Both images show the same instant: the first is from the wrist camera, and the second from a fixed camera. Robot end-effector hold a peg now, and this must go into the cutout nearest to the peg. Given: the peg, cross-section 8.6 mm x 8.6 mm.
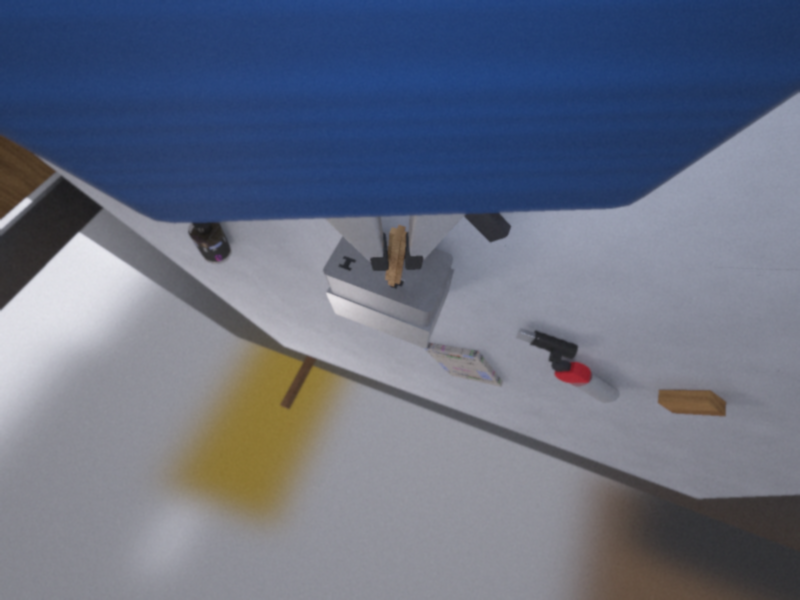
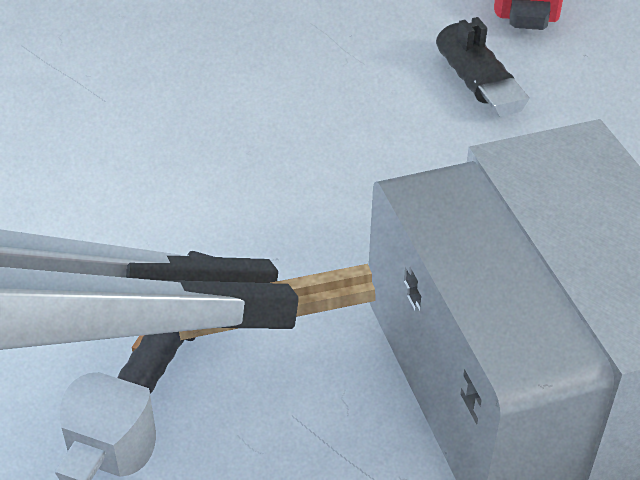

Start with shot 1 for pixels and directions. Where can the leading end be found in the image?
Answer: [393, 279]
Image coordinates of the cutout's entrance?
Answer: [395, 281]
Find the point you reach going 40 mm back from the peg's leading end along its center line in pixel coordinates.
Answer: [398, 237]
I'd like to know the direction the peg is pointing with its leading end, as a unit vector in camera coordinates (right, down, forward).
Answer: [-0.09, 0.44, 0.90]
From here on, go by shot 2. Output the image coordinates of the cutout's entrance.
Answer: [412, 288]
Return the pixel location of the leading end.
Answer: [370, 282]
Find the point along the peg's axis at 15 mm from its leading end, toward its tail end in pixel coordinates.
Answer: [305, 295]
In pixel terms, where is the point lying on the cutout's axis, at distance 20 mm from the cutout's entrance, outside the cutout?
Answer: [330, 308]
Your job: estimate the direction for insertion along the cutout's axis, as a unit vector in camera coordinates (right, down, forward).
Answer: [0.95, -0.21, 0.23]
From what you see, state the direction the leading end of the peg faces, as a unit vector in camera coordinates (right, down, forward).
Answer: [0.97, -0.19, 0.14]
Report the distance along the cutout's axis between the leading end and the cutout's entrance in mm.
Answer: 10.4 mm
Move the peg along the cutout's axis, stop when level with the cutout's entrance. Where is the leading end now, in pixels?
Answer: [412, 272]
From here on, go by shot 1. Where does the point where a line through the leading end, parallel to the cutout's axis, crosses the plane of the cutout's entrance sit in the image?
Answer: [393, 287]
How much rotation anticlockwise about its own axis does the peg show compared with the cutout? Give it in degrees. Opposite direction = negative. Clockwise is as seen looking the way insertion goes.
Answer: 5
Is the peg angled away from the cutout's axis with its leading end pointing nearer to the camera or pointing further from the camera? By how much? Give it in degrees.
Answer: 0°
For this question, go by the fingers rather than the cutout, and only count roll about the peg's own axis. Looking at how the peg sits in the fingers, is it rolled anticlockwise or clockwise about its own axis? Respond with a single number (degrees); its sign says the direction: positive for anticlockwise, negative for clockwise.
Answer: -20
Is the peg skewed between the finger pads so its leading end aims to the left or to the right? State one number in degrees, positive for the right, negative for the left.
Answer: -5
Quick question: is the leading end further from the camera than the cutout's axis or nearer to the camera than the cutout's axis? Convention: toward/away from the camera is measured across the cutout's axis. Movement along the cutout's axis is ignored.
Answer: Nearer
